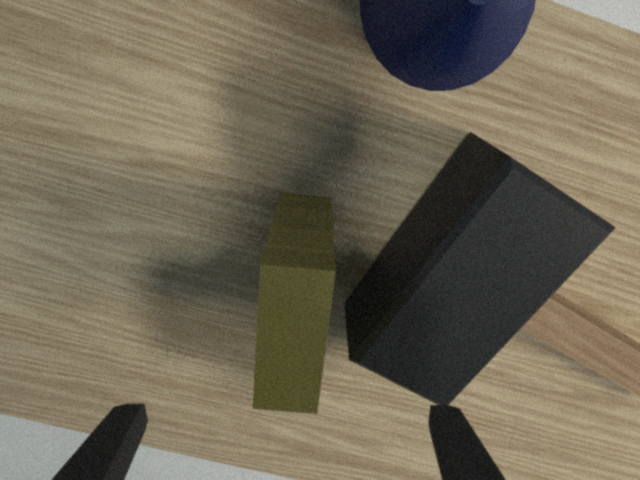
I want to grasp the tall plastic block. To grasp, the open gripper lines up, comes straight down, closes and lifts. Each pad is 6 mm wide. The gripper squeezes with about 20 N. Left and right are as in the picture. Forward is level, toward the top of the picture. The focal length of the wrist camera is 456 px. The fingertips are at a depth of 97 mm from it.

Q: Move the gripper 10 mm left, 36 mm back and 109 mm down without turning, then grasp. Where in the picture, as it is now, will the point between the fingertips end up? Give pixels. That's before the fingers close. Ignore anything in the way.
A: (284, 295)

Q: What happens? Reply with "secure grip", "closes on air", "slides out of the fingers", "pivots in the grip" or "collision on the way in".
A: secure grip

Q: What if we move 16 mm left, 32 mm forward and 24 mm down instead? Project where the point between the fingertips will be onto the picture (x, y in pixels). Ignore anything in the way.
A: (223, 231)

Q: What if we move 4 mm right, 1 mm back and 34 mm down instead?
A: (310, 325)

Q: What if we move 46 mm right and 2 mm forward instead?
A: (504, 406)
